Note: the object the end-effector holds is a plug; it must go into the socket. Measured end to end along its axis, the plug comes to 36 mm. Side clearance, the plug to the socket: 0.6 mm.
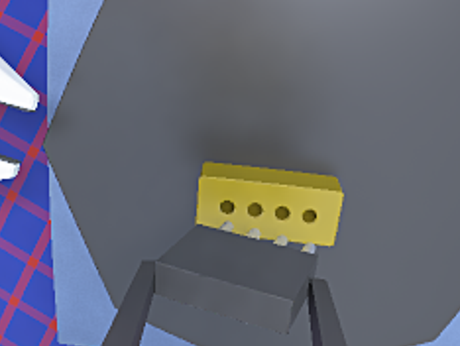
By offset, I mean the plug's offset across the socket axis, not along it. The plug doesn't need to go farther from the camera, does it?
No, it doesn't.

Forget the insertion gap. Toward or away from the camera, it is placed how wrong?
Too far away from the camera

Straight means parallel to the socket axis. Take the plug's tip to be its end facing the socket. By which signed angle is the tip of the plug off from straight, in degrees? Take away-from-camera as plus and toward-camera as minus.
+4°

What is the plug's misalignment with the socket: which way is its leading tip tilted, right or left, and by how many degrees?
Right, 18 degrees

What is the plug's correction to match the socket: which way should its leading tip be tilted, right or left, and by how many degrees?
Left, 18 degrees
